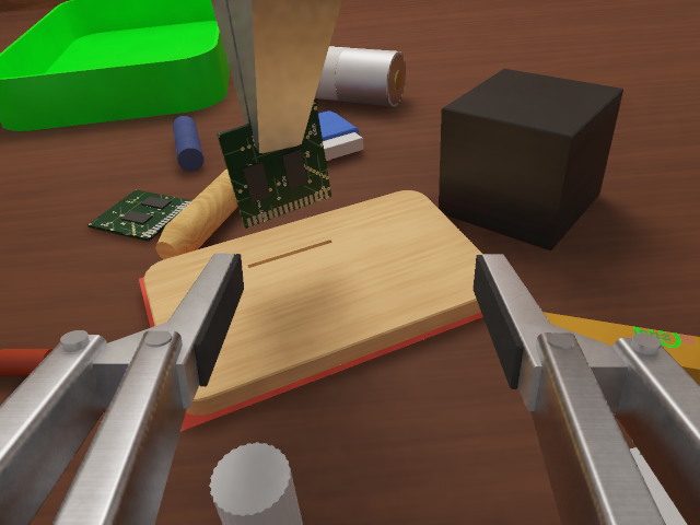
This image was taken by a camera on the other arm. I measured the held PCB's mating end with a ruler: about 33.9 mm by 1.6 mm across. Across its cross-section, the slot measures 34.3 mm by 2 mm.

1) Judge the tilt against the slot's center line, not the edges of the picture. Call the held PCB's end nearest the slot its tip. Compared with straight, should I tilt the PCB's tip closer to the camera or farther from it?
Farther from the camera.

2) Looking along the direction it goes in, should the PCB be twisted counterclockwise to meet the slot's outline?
No.

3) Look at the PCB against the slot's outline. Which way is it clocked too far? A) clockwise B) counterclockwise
B

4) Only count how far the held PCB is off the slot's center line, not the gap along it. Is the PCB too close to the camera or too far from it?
Too close

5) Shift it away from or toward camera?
Away

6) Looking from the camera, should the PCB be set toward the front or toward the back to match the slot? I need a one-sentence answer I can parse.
It should be set toward the back.

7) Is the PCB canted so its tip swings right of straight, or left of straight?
Right

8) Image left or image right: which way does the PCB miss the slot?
Image right

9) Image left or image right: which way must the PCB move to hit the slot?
Image left
